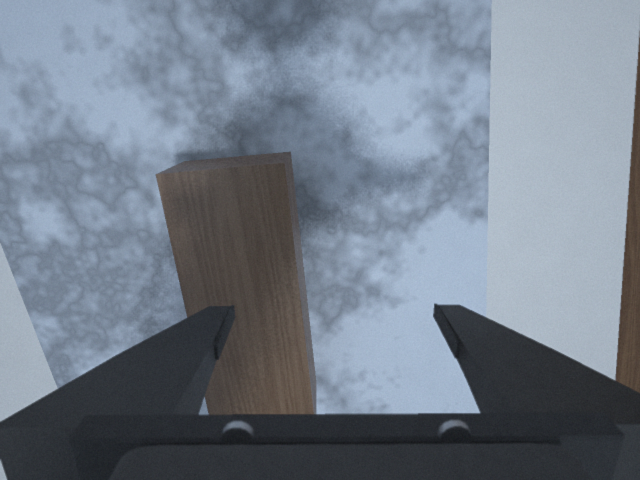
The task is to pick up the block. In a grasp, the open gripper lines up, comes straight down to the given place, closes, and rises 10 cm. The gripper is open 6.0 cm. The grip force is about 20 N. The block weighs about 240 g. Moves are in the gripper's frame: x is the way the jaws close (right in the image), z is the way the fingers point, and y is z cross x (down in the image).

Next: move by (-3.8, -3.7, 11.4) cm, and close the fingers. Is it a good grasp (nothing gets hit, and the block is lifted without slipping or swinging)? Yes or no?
No

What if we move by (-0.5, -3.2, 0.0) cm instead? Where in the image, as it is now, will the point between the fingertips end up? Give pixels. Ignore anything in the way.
(317, 206)

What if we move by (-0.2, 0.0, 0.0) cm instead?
(327, 310)
